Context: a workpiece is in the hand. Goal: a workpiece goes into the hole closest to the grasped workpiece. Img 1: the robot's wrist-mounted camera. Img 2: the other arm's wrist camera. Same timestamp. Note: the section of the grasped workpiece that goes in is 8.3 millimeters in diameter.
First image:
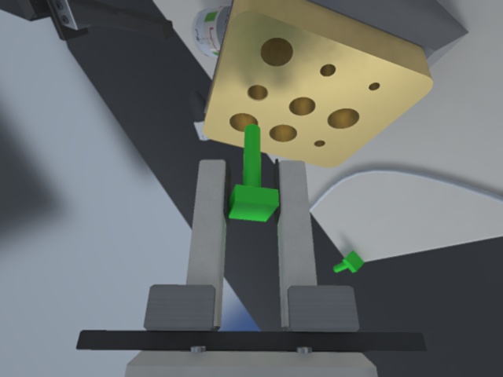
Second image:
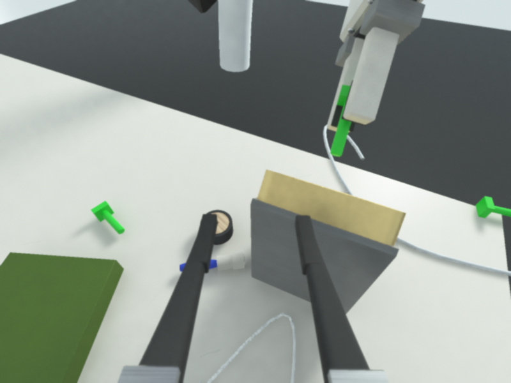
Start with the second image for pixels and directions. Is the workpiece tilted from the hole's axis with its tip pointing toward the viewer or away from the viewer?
toward
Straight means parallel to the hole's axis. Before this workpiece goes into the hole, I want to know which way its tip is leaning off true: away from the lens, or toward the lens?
Toward the lens
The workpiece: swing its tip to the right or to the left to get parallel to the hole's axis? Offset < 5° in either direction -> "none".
none
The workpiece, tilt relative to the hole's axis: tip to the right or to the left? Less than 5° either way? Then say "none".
none
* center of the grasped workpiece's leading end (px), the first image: [252, 128]
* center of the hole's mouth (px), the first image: [257, 93]
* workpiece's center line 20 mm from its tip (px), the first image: [252, 160]
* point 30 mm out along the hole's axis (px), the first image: [253, 136]
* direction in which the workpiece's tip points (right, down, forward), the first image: [0.01, -0.89, 0.46]
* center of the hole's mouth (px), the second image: [323, 187]
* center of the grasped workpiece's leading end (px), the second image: [335, 155]
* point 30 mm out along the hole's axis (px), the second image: [337, 147]
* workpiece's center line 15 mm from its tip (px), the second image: [341, 135]
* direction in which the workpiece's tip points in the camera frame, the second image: [-0.27, 0.96, 0.03]
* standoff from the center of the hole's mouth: 24.5 mm
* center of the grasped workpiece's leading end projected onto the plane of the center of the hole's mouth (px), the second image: [324, 187]
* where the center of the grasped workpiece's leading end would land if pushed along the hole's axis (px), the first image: [255, 93]
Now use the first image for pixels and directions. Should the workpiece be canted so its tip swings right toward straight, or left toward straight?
Right
